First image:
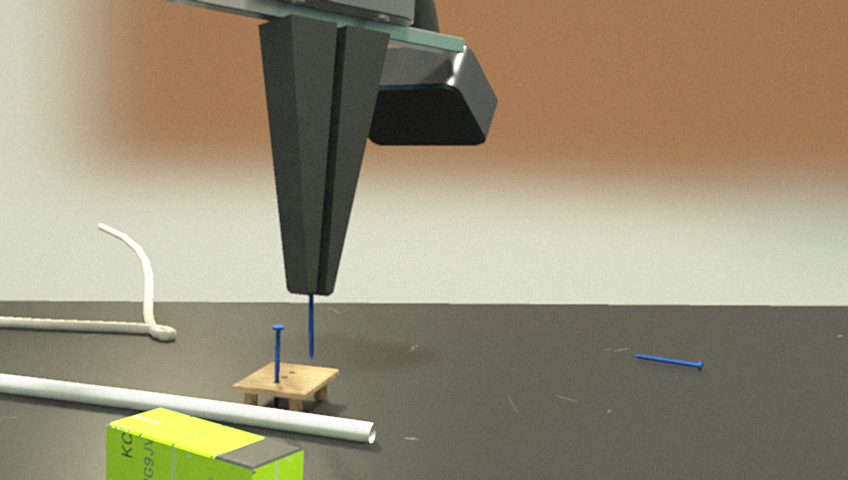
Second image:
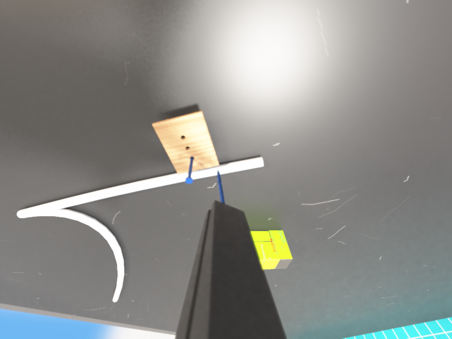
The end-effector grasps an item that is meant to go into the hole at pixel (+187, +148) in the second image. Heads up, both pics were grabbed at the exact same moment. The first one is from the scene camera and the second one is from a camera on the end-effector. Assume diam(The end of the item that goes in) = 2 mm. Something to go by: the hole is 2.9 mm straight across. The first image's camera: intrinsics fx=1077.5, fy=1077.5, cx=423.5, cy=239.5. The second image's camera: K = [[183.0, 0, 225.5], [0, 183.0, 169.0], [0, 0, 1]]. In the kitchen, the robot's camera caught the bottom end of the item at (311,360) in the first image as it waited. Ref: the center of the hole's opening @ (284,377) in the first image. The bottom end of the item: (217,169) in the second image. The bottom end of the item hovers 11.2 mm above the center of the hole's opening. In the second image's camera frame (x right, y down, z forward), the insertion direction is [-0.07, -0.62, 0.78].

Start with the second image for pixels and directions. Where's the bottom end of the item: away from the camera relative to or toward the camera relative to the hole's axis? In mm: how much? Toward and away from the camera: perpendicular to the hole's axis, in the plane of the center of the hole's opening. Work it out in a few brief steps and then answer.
The second image: tip at (217,169), hole at (187,148)
The first image: tip at (311,360), hole at (284,377)
Let g be the gap along the axis, d the offset away from the second image's camera, and s the offset to the right in the second image
s ≈ 18.8 mm
In the second image it looks 8.8 mm out along the axis: 0.54 g + 0.83 d - 0.13 s = 8.8
In the first image it looks 6.2 mm out along the axis: 0.96 g - 0.2 d - 0.18 s = 6.2
Solving: g = 11.3 mm, d = 6.2 mm
Final answer: away, 6.2 mm
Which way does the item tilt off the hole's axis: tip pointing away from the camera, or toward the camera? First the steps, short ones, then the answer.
Tip at (217,169)
20 mm back along its center line: (222,197)
If it were straight, that would be at (218,193)
The difference has a component of 4.7 px away from the camera
At about 1.34 px/mm, that's 4.7 / 1.34 = 3.5 mm
Its back end leans asin(3.5 / 20) = 10° that way, so its tip points toward the camera
Final answer: toward
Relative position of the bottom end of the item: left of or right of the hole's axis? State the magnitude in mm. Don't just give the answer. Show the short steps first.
Tip at (217,169), hole at (187,148)
Gap along the axis ≈ 11.2 mm
Pushed straight in, it lands at (217,158)
Its miss has a component of 30.0 px right
Scale that way ≈ 1.59 px/mm
Offset = 30.0 / 1.59 = 18.9 mm
Final answer: right, 18.9 mm
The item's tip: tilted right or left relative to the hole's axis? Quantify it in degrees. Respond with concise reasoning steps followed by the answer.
Tip at (217,169)
20 mm back along its center line: (222,197)
If it were straight, that would be at (218,193)
The difference has a component of 4.1 px right
At about 1.9 px/mm, that's 4.1 / 1.9 = 2.2 mm
Its back end leans asin(2.2 / 20) = 6° that way, so its tip points left
Final answer: left, 6°
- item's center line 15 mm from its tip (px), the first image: (311,323)
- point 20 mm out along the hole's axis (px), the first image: (285,326)
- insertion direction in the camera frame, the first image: [-0.04, 0.99, 0.14]
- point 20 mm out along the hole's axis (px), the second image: (184,168)
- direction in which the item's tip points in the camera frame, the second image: [-0.15, -0.75, 0.64]
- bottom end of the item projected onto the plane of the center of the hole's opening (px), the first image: (310,390)
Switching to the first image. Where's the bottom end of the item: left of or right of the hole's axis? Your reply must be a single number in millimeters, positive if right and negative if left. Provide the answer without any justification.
10.0
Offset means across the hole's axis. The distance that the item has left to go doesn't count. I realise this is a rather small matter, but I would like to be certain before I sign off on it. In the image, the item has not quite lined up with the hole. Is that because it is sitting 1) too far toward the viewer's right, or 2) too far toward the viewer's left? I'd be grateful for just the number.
1
